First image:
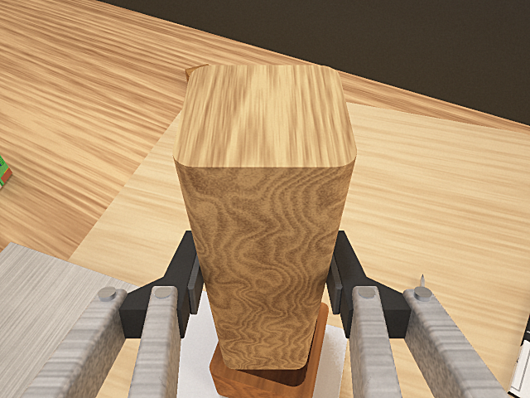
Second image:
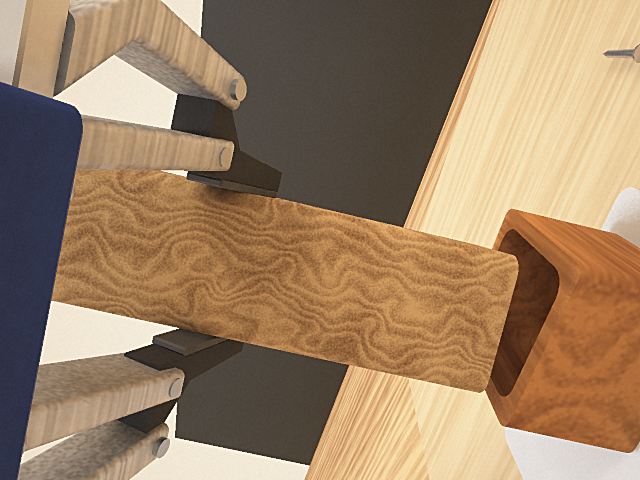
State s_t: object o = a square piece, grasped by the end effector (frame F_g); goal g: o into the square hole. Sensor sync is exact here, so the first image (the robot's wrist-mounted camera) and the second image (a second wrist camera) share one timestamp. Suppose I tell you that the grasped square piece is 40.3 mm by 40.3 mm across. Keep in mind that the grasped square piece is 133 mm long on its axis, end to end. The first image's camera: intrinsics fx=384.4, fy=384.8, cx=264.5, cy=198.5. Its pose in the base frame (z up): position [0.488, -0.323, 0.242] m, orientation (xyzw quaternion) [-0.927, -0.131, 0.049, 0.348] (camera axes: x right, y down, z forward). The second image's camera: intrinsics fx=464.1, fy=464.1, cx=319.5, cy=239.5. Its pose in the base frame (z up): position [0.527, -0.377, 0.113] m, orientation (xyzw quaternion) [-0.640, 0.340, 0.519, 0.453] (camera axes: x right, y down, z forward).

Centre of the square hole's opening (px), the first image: (272, 336)
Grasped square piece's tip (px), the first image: (265, 327)
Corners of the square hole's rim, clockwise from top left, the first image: (246, 290), (319, 310), (302, 390), (219, 364)
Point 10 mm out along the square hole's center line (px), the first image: (272, 328)
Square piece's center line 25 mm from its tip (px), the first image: (265, 305)
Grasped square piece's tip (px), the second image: (475, 311)
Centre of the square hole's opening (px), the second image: (506, 307)
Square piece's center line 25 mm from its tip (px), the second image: (398, 294)
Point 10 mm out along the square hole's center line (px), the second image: (476, 300)
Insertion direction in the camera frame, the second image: [0.97, 0.23, 0.05]
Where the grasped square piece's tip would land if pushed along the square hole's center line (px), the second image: (502, 317)
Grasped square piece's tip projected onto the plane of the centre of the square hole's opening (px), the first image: (265, 334)

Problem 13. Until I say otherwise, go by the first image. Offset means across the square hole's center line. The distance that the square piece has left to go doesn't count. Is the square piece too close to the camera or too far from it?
Too far

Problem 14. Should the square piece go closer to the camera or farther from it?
Closer

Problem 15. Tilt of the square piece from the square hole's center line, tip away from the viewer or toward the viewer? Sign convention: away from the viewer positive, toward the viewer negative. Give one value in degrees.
0

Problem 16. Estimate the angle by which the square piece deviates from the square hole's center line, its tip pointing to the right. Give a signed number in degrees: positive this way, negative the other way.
0

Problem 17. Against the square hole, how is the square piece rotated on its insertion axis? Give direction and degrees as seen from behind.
Anticlockwise 16°

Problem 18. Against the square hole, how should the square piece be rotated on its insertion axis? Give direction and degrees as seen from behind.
Clockwise 16°
